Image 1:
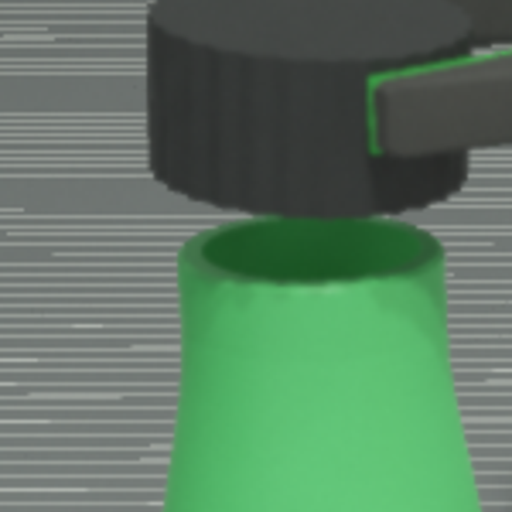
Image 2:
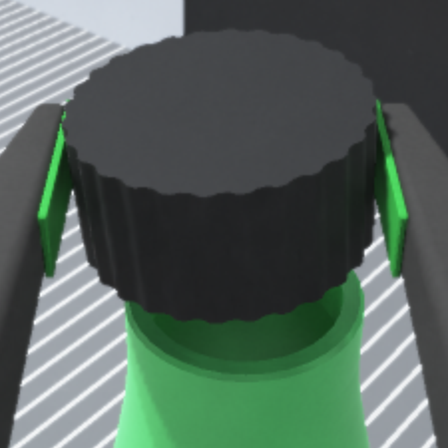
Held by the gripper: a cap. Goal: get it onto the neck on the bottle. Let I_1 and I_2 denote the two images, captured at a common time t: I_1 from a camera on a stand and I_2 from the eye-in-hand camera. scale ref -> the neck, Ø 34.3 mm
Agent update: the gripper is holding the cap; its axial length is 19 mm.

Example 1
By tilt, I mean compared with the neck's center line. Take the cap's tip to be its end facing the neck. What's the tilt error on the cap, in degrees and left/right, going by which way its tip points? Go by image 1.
3° left
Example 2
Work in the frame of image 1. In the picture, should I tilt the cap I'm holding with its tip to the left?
No
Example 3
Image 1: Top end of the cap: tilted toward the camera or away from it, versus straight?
Toward
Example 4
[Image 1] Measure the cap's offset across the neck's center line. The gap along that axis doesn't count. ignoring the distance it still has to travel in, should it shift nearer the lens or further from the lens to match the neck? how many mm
further from the lens, 2.8 mm
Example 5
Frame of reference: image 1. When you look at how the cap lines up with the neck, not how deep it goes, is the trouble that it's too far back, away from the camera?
No
